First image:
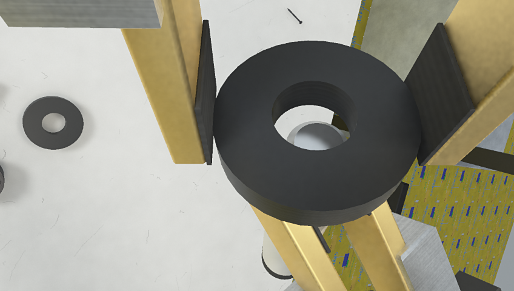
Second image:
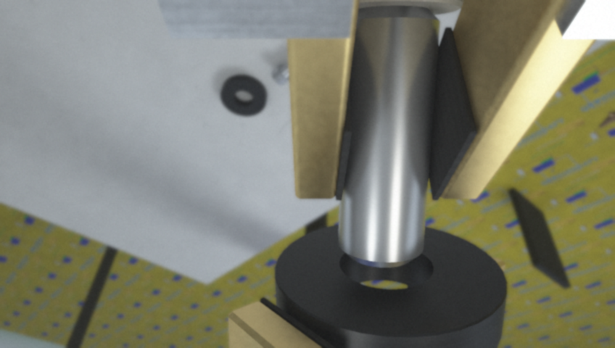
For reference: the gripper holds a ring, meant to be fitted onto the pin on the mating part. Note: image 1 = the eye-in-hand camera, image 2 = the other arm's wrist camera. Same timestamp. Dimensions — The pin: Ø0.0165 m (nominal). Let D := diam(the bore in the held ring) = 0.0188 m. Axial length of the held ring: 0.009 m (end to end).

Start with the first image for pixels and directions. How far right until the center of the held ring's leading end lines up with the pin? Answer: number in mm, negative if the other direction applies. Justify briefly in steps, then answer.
Leading end at [310, 136], pin at [319, 143]
Gap along the axis ≈ 3.1 mm
Pushed straight on, it lands at [309, 142]
Its miss has a component of 9.9 px left
Scale that way ≈ 4.05 px/mm
Offset = 9.9 / 4.05 = 2.4 mm
=> 2.4
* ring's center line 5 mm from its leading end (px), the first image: [312, 124]
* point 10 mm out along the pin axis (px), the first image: [326, 121]
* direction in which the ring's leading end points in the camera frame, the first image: [0.05, 0.51, 0.86]
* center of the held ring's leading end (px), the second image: [385, 263]
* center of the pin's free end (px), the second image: [379, 253]
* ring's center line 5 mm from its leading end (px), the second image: [385, 285]
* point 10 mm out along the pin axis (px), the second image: [377, 299]
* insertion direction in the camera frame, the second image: [0.01, -0.97, -0.24]
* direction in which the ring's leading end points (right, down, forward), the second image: [-0.03, -0.96, -0.29]
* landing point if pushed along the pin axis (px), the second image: [386, 249]
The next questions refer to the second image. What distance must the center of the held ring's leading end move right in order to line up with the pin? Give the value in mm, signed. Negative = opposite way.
-1.3
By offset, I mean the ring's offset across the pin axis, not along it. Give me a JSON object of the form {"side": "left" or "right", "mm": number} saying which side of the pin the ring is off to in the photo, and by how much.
{"side": "right", "mm": 1.3}
